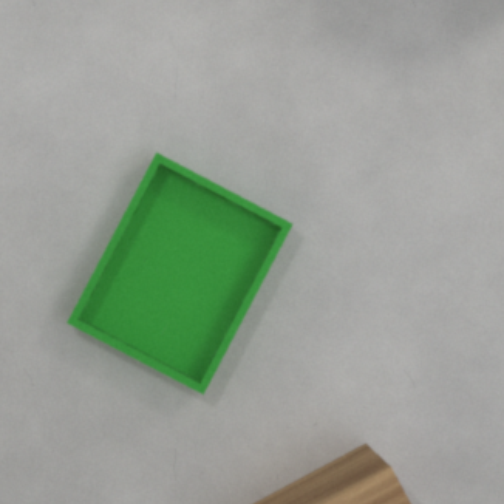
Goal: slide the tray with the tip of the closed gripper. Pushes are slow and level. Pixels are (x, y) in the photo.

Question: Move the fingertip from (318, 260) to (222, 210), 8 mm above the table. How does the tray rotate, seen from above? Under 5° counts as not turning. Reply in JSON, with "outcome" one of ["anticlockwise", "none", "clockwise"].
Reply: {"outcome": "anticlockwise"}

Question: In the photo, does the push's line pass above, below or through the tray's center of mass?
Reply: Above it

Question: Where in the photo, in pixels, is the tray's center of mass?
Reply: (179, 273)

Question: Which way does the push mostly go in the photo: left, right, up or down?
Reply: left
